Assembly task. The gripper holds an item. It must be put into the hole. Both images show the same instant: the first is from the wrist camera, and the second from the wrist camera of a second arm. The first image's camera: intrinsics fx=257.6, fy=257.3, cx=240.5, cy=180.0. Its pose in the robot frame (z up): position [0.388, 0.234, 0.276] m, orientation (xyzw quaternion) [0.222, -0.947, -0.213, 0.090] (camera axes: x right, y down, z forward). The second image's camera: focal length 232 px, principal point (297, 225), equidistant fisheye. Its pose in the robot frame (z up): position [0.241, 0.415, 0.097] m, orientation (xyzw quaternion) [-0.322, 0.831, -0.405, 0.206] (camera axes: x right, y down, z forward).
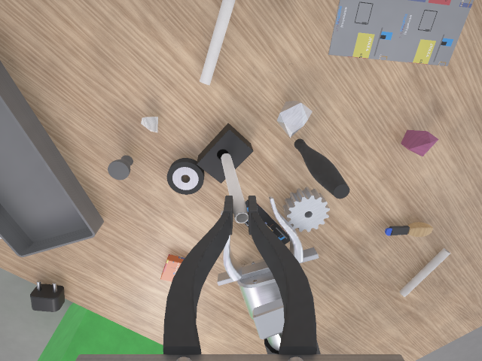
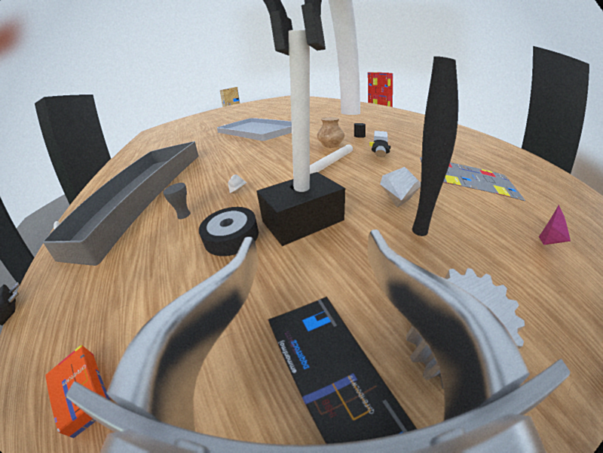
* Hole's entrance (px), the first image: (222, 154)
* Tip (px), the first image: (226, 157)
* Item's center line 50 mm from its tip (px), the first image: (232, 183)
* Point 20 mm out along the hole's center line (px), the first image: (223, 162)
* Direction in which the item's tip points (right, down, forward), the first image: [-0.16, -0.51, 0.84]
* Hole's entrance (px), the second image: (298, 186)
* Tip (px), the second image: (301, 187)
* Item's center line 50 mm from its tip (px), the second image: (300, 113)
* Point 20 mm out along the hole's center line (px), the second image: (296, 158)
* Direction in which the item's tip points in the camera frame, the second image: [0.02, 0.74, 0.67]
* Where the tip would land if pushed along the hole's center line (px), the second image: (301, 188)
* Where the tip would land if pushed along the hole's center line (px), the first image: (226, 157)
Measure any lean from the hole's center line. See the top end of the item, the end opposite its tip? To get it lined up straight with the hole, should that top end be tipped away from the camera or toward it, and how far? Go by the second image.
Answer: Away from the camera, 6 degrees.
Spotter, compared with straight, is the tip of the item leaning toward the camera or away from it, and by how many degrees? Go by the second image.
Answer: Away from the camera, 6°
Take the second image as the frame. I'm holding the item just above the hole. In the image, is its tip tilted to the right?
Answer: No
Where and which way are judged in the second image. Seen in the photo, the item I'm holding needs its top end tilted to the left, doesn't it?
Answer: Yes
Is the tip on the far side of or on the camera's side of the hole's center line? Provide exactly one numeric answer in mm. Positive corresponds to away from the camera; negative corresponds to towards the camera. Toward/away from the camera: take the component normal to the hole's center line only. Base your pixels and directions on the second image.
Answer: -4.0
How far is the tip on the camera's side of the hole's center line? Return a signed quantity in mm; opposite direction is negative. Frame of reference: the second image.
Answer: 4.0
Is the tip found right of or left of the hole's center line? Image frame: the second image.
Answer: Right
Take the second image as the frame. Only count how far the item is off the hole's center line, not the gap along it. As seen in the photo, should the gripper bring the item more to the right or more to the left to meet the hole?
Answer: It should bring it more to the left.
